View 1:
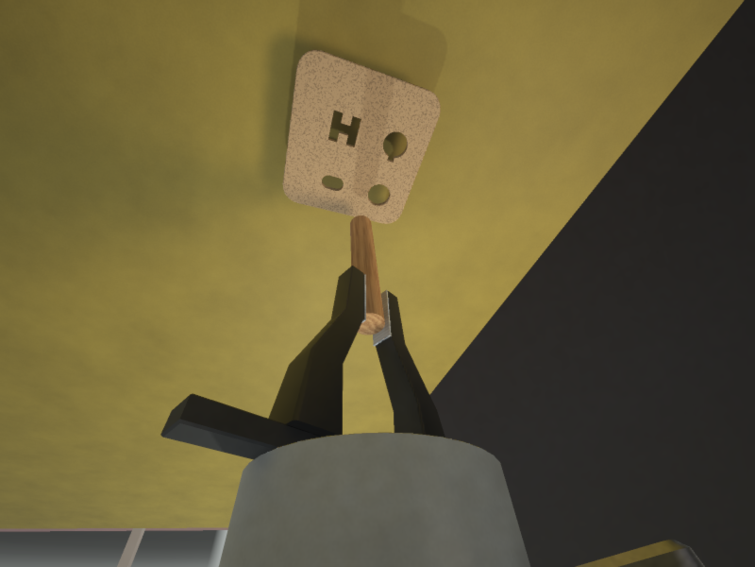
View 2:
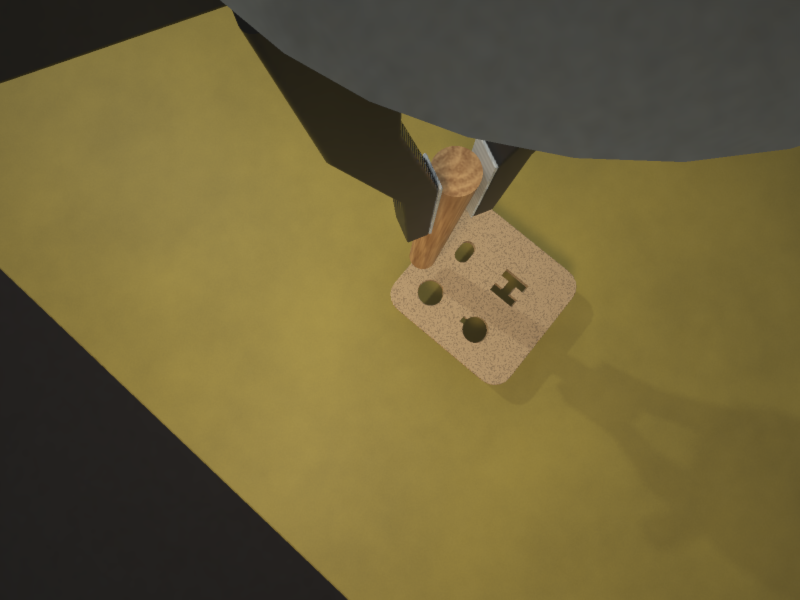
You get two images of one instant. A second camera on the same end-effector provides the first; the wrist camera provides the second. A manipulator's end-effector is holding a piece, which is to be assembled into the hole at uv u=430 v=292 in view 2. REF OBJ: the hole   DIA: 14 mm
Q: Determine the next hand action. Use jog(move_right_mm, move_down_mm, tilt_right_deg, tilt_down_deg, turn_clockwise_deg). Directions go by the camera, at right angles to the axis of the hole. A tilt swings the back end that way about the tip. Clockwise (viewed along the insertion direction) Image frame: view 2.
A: jog(5.9, 16.2, 0, 0, 0)
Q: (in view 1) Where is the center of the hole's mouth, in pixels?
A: [378, 195]
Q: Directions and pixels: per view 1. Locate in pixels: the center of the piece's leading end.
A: [360, 225]
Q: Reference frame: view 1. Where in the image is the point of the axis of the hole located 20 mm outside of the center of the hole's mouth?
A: [381, 209]
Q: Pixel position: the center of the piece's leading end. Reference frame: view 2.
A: [422, 256]
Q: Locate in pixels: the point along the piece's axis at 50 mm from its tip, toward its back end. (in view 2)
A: [436, 220]
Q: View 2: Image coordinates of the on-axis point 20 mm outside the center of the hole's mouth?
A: [435, 286]
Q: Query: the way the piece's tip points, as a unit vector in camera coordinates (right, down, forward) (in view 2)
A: [-0.02, 0.10, 0.99]
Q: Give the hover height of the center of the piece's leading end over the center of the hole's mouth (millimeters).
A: 16.1 mm
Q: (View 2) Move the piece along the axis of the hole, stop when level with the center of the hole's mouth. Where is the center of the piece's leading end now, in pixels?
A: [419, 263]
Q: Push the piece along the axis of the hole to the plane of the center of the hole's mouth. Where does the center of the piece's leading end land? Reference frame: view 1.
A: [359, 213]
